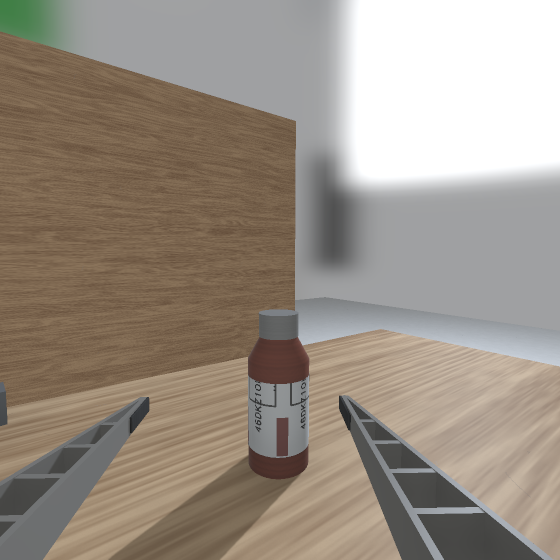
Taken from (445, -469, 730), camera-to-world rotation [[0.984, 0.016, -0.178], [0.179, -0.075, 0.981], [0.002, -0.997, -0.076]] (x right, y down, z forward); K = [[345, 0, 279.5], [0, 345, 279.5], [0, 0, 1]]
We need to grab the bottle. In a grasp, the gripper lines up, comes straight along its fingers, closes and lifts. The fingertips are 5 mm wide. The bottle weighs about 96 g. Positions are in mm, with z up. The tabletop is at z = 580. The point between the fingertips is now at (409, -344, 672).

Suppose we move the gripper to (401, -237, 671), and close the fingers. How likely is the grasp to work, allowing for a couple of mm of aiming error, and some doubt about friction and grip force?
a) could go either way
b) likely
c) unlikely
a

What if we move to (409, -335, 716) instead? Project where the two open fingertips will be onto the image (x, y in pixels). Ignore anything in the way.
(158, 286) and (340, 286)

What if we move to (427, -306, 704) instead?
(226, 307) and (378, 306)

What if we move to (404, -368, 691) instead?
(91, 375) and (324, 373)

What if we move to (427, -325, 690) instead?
(213, 346) and (384, 346)
